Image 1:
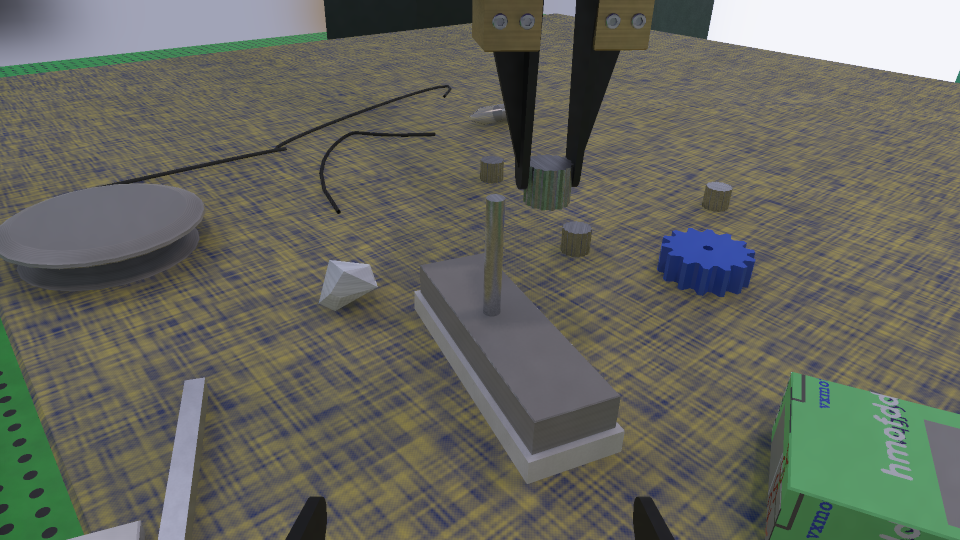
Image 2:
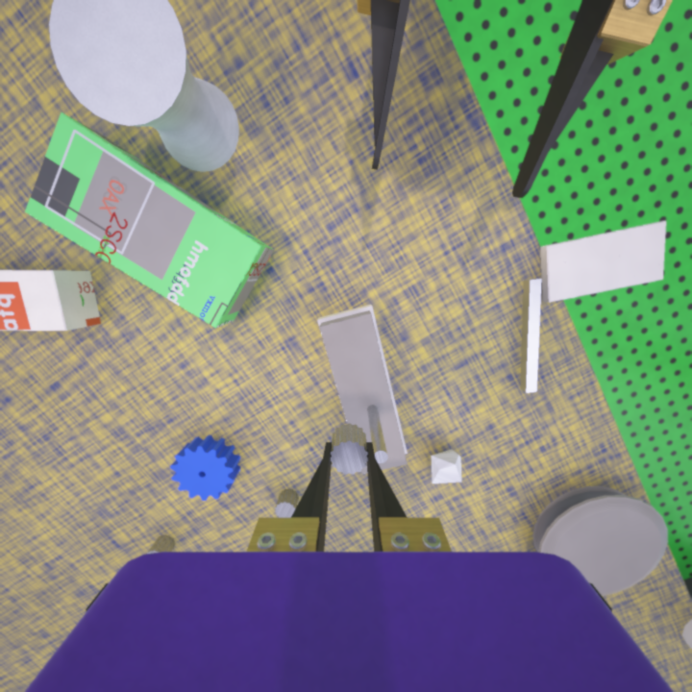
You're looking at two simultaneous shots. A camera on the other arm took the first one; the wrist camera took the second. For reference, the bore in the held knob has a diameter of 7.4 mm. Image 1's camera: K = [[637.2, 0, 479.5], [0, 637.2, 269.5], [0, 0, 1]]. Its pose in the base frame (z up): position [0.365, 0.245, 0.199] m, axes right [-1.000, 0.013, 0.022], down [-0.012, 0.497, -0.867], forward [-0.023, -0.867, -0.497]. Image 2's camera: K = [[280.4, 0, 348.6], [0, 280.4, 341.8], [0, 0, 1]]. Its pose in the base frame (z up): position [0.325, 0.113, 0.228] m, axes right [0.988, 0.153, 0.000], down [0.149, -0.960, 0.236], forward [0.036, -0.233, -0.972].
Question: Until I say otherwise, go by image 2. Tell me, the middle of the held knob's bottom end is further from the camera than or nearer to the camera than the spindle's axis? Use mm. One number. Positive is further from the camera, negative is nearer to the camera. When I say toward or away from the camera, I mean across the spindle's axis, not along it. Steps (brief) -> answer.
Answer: Image 2: leading end at (349, 438), spindle at (380, 457)
Image 1: leading end at (546, 201), spindle at (495, 197)
Let g be the gap along the axis, d the offset away from image 2's camera, and s the offset to the right in image 2
s ≈ -14.4 mm
In image 2 it looks -10.0 mm out along the axis: 0.59 g + 0.8 d + 0.07 s = -10.0
In image 1 it looks -0.5 mm out along the axis: 0.92 g + 0.38 d - 0.12 s = -0.5
Solving: g = 3.2 mm, d = -13.6 mm
=> -13.6
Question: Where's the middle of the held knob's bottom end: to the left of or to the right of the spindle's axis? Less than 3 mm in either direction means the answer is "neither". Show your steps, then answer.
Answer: Leading end at (349, 438), spindle at (380, 457)
Gap along the axis ≈ 3.2 mm
Pushed straight on, it lands at (349, 435)
Its miss has a component of 29.5 px to the left
Scale that way ≈ 2.04 px/mm
Offset = 29.5 / 2.04 = 14.5 mm
=> Left
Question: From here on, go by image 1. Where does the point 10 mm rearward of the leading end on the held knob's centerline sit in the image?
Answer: (548, 174)
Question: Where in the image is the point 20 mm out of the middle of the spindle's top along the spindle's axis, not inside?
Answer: (497, 145)
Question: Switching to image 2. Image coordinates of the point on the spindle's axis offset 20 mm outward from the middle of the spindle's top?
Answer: (385, 486)
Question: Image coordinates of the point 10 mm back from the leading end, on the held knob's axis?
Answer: (349, 451)
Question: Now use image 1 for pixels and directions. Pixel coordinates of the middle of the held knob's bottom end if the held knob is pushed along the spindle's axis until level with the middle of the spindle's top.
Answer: (545, 209)
